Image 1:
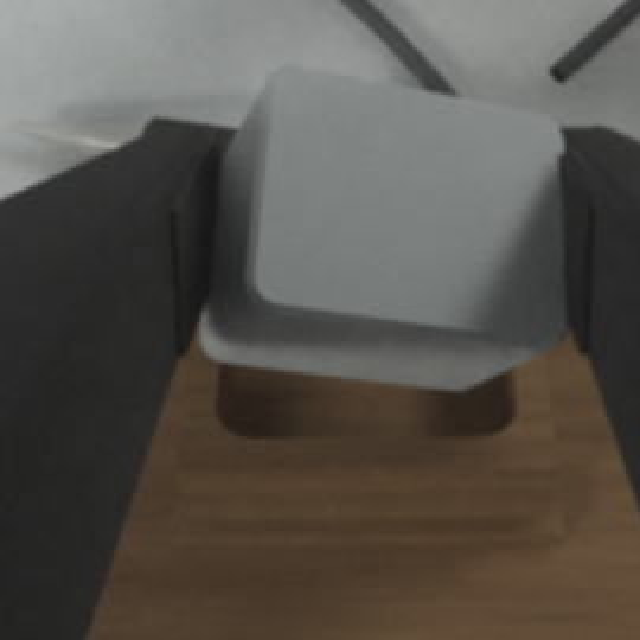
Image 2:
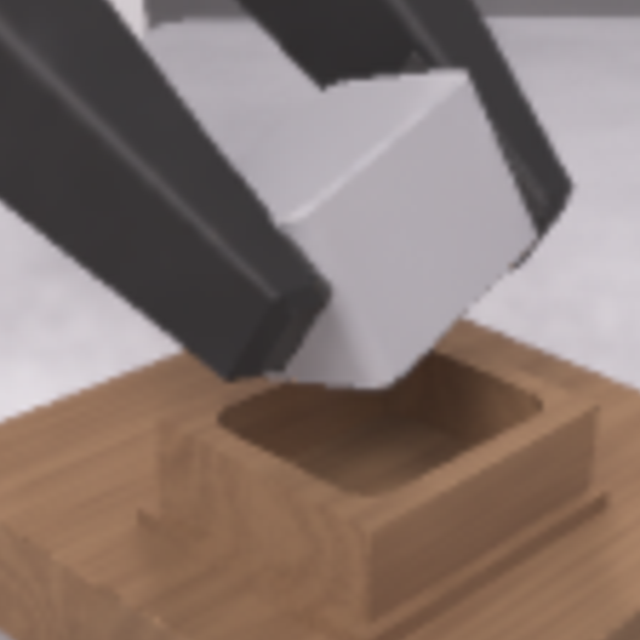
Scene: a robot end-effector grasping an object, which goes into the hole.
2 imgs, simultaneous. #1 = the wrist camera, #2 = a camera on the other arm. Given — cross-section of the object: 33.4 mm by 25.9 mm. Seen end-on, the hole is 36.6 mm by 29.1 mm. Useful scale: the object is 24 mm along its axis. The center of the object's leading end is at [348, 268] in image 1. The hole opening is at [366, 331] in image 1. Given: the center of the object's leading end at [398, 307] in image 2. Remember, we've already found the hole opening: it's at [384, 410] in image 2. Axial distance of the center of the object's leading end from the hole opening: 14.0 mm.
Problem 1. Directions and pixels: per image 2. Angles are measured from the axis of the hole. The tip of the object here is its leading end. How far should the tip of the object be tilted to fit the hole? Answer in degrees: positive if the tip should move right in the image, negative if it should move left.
-26°
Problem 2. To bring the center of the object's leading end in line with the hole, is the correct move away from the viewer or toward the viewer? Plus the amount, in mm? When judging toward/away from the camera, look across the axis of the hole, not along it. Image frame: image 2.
1.7 mm toward
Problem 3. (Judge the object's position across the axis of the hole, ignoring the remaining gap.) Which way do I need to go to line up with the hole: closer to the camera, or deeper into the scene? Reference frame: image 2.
Closer to the camera.
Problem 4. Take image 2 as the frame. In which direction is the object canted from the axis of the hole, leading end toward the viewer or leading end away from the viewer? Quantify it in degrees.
3° away
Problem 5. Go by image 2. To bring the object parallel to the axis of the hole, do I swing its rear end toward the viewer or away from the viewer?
Away
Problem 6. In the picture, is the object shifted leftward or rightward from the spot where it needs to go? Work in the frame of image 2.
It's shifted rightward.
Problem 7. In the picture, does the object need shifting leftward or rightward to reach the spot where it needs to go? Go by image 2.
It needs shifting leftward.
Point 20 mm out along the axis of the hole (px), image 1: [364, 235]
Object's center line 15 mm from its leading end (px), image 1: [390, 229]
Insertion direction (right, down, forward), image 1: [0.01, 0.70, 0.72]
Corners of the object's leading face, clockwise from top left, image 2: [255, 377], [408, 237], [540, 237], [386, 391]
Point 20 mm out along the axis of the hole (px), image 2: [390, 268]
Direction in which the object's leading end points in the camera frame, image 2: [0.38, 0.78, 0.49]
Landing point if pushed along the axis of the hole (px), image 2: [393, 404]
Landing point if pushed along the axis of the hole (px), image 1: [350, 332]
